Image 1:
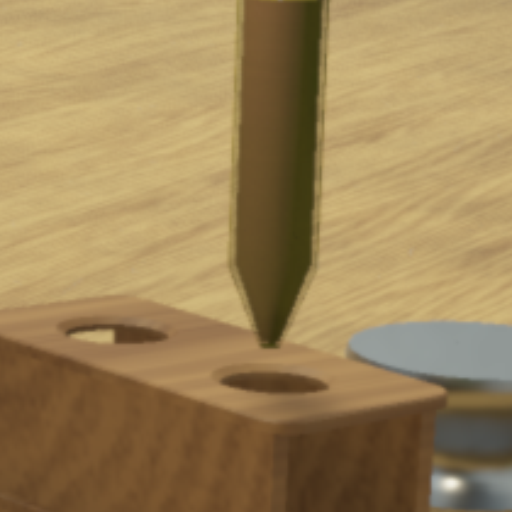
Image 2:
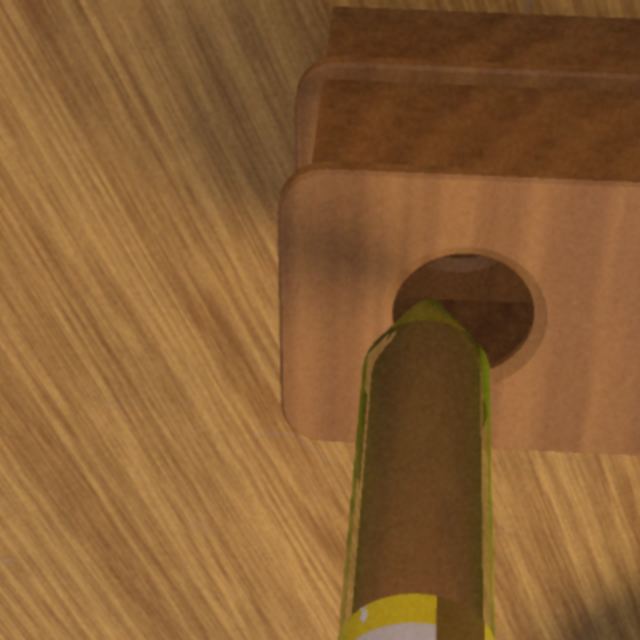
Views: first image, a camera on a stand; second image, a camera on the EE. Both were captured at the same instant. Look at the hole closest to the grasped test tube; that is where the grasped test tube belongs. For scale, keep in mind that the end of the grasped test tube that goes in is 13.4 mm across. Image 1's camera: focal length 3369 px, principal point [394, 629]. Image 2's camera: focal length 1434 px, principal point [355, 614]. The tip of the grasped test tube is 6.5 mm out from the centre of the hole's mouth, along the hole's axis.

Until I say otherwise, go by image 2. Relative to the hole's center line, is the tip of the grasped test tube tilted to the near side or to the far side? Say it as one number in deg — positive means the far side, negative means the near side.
1
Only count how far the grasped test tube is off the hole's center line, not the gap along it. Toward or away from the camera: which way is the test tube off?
Toward the camera
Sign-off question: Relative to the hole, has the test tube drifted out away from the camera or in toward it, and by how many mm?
In toward the camera, 5.6 mm
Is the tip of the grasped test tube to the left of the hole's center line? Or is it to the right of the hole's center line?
Left
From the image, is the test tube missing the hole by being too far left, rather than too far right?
Yes
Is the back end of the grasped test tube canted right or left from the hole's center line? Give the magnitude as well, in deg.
Left, 1°
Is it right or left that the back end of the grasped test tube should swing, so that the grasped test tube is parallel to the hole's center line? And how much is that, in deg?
Right, 1°
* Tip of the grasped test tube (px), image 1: [269, 346]
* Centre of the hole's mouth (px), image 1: [274, 378]
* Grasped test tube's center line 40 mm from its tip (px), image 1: [280, 79]
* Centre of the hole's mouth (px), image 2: [463, 321]
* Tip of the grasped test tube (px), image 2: [428, 312]
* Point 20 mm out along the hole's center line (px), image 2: [464, 427]
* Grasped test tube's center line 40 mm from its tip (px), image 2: [419, 553]
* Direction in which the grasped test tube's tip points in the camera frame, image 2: [0.06, -0.70, 0.71]
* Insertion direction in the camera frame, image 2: [0.04, -0.71, 0.70]
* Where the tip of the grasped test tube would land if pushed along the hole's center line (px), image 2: [428, 279]
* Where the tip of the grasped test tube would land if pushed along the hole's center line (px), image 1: [267, 388]
